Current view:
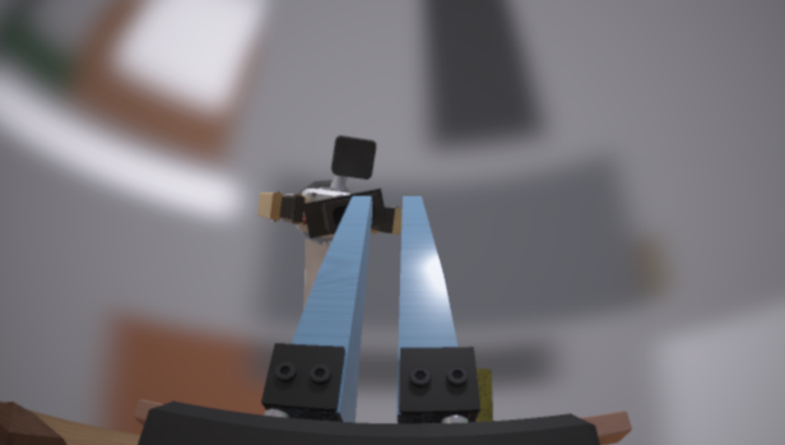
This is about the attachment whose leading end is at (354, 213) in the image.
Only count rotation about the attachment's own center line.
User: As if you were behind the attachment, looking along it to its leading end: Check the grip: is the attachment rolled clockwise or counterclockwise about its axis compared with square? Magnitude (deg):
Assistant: Clockwise, 18 degrees
